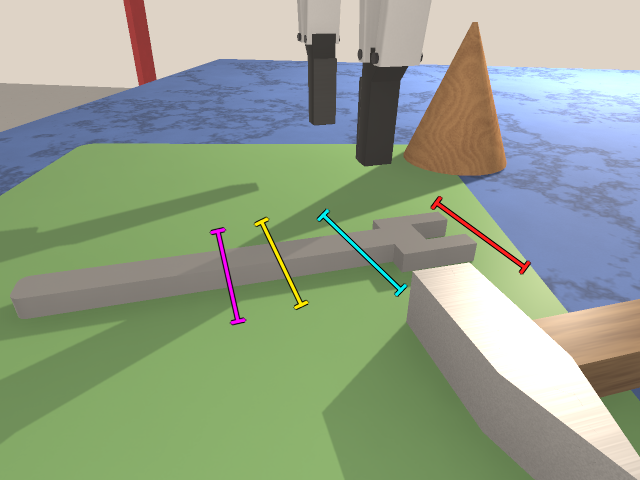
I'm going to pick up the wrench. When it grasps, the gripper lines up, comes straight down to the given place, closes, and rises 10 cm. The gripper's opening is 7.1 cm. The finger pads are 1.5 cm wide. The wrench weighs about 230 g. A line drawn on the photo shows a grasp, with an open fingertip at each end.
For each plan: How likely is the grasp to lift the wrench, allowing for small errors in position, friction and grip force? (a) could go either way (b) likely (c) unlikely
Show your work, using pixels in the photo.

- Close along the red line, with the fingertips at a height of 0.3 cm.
Open fingertips: (436, 202) and (524, 267)
Way in: clear.
Between the pads: nothing. They close 0.5 cm to the side of it.
Answer: c
